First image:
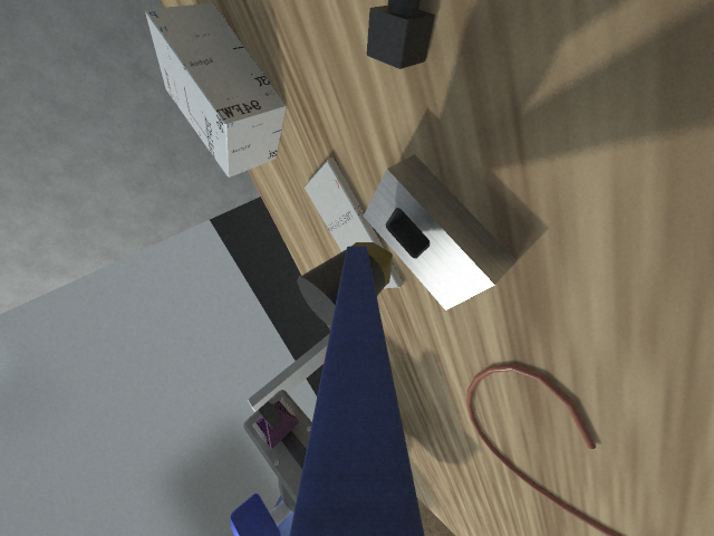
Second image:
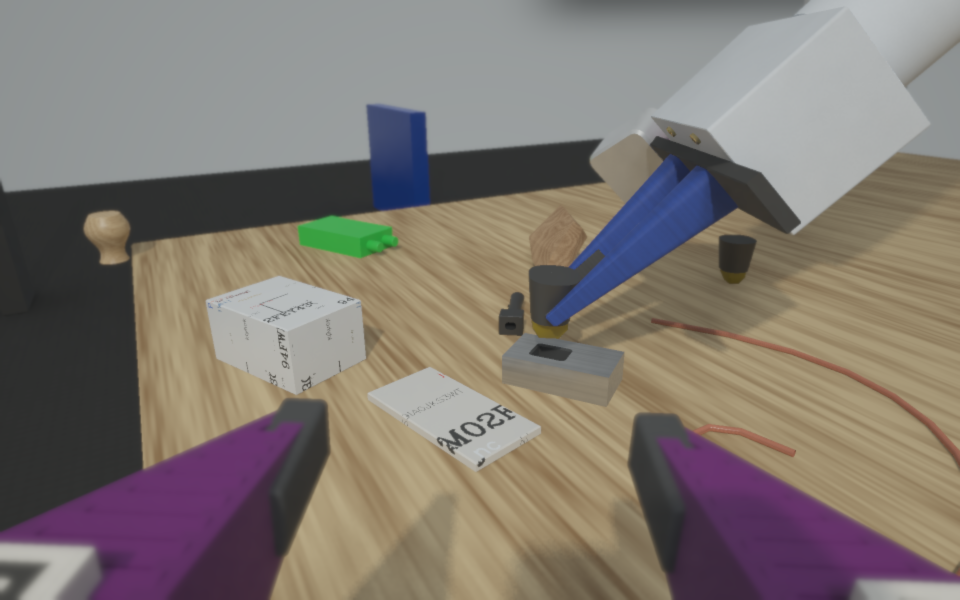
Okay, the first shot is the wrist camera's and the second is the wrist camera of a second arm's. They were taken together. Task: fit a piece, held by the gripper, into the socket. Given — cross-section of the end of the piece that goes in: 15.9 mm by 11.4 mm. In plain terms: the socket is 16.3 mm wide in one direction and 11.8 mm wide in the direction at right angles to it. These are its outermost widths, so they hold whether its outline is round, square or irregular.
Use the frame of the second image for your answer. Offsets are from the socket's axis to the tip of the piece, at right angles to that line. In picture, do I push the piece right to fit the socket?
Yes
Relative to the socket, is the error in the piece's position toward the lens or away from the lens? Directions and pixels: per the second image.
Toward the lens
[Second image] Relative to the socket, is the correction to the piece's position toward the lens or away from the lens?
Away from the lens
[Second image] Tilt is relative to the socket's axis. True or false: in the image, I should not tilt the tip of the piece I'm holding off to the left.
True
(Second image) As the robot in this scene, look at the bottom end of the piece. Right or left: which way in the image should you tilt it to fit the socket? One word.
right
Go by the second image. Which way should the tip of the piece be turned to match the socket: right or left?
Right
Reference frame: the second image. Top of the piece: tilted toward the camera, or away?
Toward
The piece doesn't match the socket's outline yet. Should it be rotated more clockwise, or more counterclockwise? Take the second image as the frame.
It should be rotated more clockwise.
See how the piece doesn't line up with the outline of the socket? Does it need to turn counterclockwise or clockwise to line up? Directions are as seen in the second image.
clockwise
